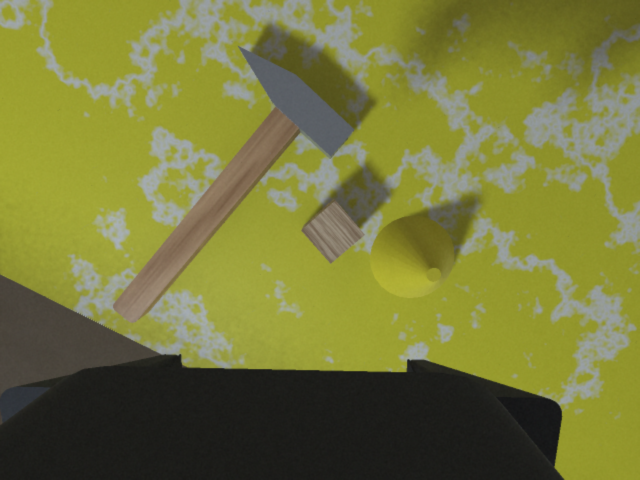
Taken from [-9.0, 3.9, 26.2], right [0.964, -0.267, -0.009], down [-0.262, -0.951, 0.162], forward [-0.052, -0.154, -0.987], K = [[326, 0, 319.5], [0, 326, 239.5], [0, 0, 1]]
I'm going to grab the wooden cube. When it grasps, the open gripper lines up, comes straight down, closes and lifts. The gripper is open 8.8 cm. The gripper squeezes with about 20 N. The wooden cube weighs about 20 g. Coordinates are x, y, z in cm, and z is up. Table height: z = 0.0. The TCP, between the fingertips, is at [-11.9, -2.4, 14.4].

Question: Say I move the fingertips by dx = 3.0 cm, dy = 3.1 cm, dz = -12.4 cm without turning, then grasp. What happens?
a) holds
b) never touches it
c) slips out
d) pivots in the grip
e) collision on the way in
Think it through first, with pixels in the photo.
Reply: Open fingertips: [276, 227] and [393, 229]
Their height above the table: 2.0 cm
Way in: clear.
The fingers overlap it by 1.2 cm from their tips.
Width at the pads: 4.5 cm
Once gripped, the pads press on it head-on.
Weight: about 20 g
Center of mass: [332, 229], 0.2 cm horizontally from the middle of where it's gripped
The pads can hold that.
Answer: a
